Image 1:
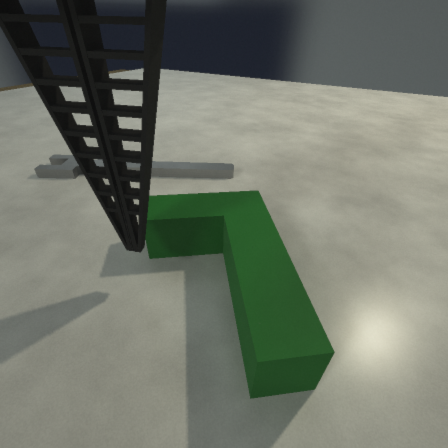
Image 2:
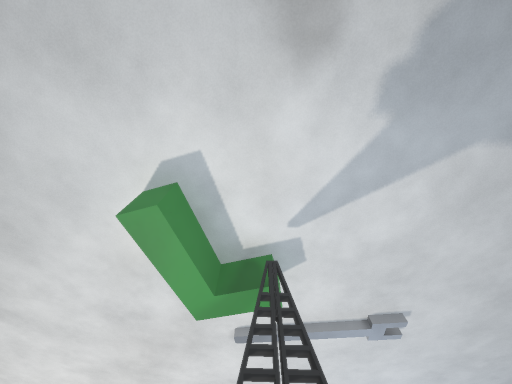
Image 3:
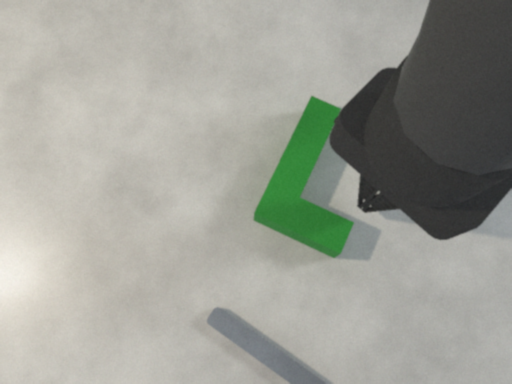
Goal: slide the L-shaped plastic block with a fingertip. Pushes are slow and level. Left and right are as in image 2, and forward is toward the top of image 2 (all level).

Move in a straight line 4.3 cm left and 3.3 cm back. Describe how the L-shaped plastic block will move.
It slides, and turns clockwise by about 5° (seen from above).
